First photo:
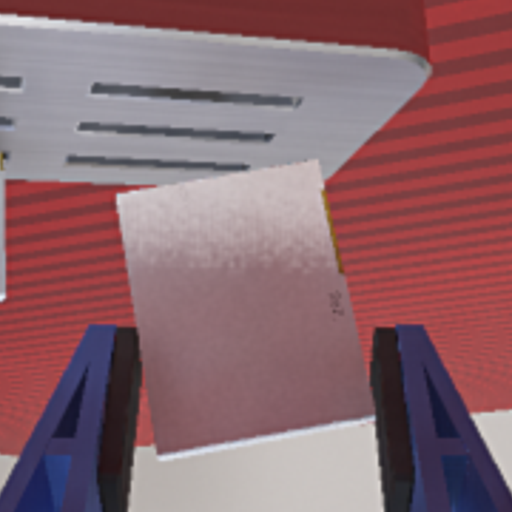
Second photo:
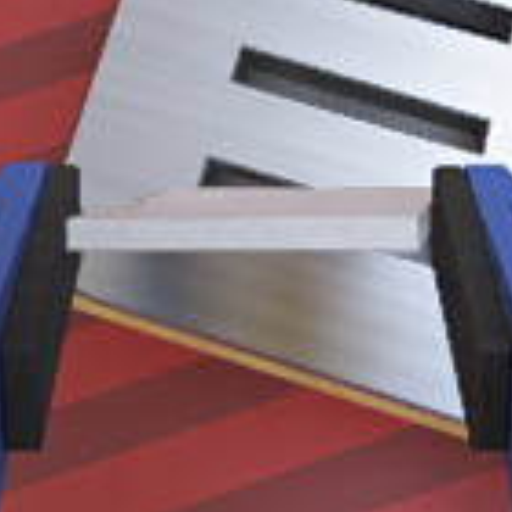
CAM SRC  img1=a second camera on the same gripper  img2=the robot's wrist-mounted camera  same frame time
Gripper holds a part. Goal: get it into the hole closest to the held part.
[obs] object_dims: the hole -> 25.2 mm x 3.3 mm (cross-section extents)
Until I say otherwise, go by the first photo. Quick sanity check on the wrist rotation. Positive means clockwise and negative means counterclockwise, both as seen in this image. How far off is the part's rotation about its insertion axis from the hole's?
-17°

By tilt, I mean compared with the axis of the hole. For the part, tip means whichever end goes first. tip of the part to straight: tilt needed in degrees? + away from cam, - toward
-8°

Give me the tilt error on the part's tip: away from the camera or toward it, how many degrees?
Away from the camera, 8°

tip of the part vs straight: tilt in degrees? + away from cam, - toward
+8°

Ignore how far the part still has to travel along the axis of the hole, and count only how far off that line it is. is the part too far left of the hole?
no

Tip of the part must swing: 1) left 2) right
2

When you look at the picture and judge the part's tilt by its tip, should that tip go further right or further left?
The tip should go further right.

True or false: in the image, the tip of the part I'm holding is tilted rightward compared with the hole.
False
